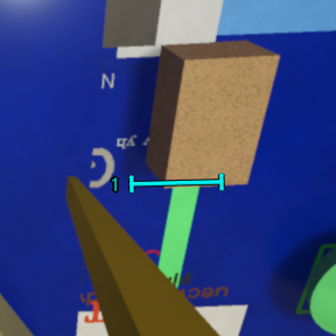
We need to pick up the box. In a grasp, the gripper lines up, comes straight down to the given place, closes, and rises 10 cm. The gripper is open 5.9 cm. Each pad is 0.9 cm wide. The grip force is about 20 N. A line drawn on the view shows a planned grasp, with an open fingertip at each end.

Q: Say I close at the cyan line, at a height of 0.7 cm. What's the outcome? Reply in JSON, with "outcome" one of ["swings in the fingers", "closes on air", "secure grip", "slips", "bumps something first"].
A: {"outcome": "closes on air"}
